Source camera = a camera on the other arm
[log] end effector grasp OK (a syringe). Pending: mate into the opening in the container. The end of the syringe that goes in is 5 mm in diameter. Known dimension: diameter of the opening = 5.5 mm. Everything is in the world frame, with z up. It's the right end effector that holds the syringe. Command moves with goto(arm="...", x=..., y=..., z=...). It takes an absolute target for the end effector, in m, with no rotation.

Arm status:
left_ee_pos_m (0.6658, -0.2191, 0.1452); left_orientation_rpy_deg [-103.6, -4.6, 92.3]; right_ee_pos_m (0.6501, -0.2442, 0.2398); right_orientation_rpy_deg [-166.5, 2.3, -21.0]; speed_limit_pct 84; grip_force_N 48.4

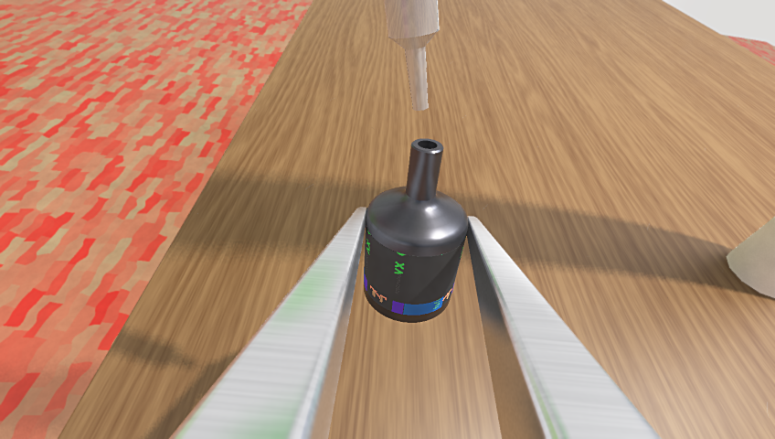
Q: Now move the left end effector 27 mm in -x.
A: goto(arm="left", x=0.6388, y=-0.2191, z=0.1452)

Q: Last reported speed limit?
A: 84%
